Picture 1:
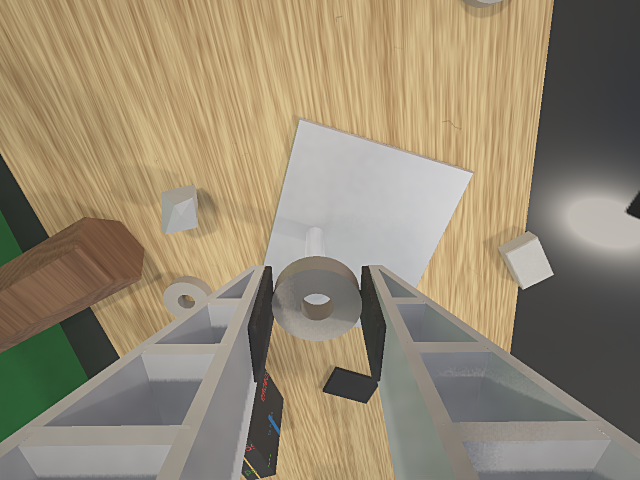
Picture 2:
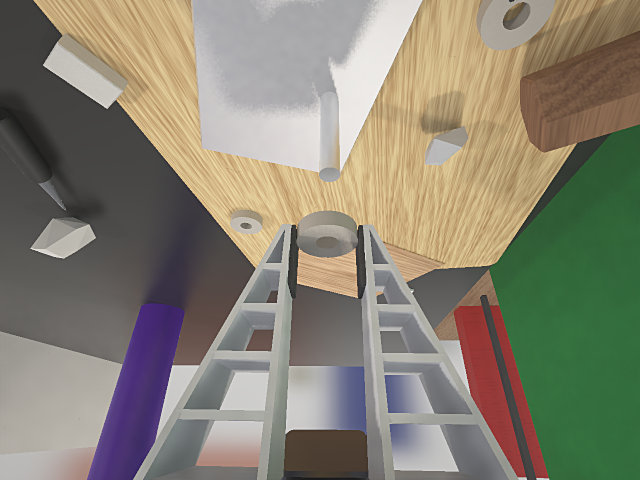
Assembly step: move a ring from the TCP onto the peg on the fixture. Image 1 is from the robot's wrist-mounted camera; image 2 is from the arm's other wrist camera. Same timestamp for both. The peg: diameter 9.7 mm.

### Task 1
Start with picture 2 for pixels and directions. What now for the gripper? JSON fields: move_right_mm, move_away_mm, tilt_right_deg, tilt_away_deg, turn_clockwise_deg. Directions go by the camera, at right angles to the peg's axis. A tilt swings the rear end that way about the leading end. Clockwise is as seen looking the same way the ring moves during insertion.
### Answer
{"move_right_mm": 1.1, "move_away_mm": -13.1, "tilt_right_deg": -1, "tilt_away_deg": 2, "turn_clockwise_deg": 0}

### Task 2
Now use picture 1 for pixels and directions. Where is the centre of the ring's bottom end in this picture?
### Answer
[317, 292]

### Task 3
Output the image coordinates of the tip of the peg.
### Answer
[314, 290]

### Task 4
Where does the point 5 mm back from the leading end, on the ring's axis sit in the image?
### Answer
[316, 302]

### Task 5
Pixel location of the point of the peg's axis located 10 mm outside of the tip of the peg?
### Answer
[314, 305]

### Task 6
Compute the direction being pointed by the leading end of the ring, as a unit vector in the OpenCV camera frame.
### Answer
[0.00, -0.45, 0.89]

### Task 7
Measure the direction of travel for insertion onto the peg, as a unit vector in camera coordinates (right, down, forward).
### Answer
[-0.01, -0.42, 0.91]

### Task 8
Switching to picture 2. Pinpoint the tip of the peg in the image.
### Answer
[329, 174]

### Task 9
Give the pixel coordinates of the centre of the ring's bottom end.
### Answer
[327, 228]

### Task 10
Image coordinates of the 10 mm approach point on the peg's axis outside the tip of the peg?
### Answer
[329, 192]

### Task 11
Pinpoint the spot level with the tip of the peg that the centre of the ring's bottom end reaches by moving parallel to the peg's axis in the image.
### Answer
[327, 193]

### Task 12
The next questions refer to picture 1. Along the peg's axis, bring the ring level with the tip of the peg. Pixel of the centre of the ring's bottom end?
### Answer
[316, 261]

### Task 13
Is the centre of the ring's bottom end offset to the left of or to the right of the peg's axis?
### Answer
right

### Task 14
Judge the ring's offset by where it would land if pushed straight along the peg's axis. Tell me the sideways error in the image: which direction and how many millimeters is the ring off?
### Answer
Right, 0.9 mm
